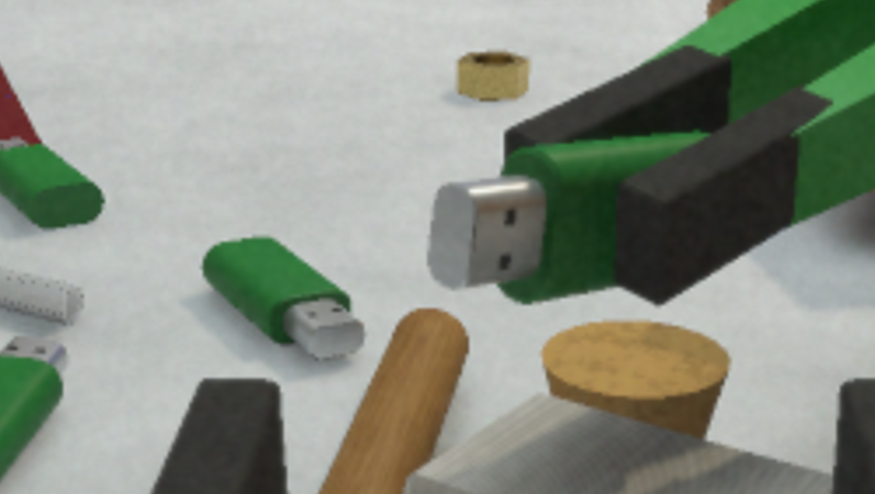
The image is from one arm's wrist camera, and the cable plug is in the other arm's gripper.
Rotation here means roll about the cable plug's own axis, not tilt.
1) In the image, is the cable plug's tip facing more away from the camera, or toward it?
Toward

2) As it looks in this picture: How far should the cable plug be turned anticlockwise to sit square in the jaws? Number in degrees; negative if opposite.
-7.0
